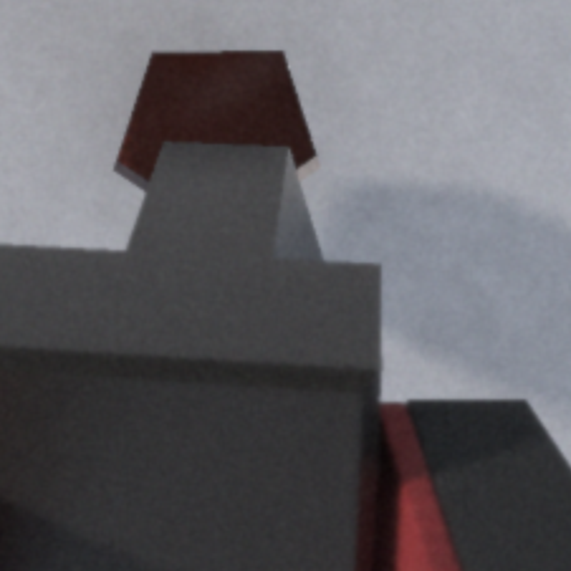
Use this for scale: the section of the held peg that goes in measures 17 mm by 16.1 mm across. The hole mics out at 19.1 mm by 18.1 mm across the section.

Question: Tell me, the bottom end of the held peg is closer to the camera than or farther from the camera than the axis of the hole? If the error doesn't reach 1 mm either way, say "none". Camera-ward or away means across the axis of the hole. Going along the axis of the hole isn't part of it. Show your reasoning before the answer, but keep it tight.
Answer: Tip at (225, 218), hole at (217, 137)
Gap along the axis ≈ 10.1 mm
Pushed straight in, it lands at (219, 178)
Its miss has a component of 41.1 px farther from the camera
Scale that way ≈ 10.31 px/mm
Offset = 41.1 / 10.31 = 4.0 mm
Answer: Farther

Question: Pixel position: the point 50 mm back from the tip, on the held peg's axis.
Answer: (155, 534)

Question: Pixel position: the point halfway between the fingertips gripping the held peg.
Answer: (163, 509)

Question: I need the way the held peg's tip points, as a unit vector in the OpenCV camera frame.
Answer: [0.16, -0.33, 0.93]

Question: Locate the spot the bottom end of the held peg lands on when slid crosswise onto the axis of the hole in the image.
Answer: (223, 175)
